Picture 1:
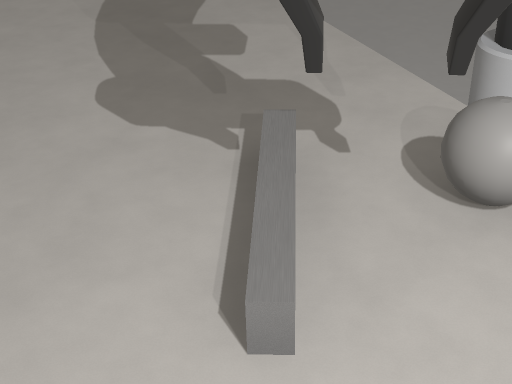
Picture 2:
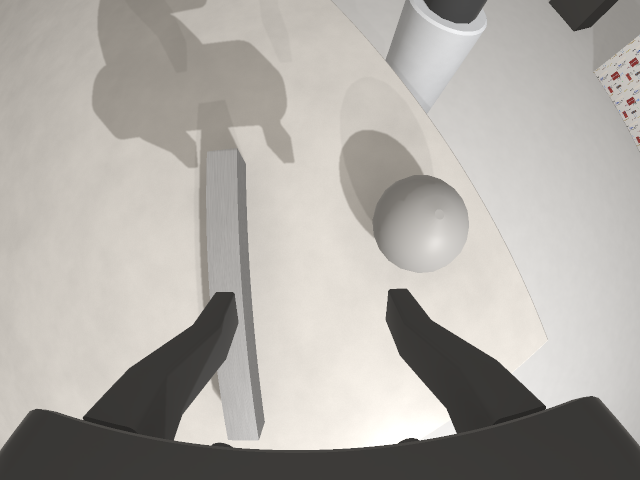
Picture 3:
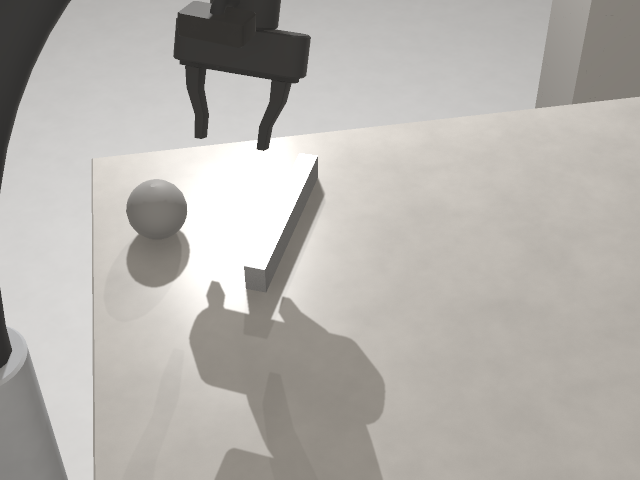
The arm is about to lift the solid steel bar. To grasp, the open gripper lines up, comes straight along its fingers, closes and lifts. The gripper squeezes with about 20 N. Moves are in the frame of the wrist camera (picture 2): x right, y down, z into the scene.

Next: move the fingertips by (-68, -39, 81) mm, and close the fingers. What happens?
It swings in the fingers, since they grip too far from its center of mass.

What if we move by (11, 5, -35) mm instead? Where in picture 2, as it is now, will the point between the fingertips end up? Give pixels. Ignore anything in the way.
(345, 348)

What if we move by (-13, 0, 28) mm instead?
(287, 296)

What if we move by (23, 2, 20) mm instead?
(360, 302)

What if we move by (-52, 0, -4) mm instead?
(185, 306)

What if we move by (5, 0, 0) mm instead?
(325, 308)

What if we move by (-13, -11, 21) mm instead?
(284, 276)

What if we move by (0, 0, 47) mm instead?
(313, 290)

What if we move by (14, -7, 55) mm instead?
(339, 275)
